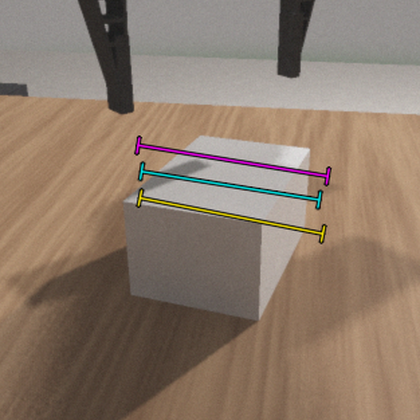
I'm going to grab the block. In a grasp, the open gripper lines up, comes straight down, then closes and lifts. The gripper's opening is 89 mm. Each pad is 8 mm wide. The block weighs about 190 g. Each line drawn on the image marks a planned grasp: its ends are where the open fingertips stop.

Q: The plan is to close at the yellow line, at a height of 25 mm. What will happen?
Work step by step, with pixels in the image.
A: Open fingertips: (140, 198) and (322, 233)
Way in: clear.
The fingers overlap it by 19 mm from their tips.
Width at the pads: 57 mm
Once gripped, the pads press on it about 5° from head-on.
Weight: about 190 g
Center of mass: (226, 217), 4 mm horizontally from the middle of where it's gripped
The pads can hold that.
Answer: It's held firmly, and lifts cleanly.
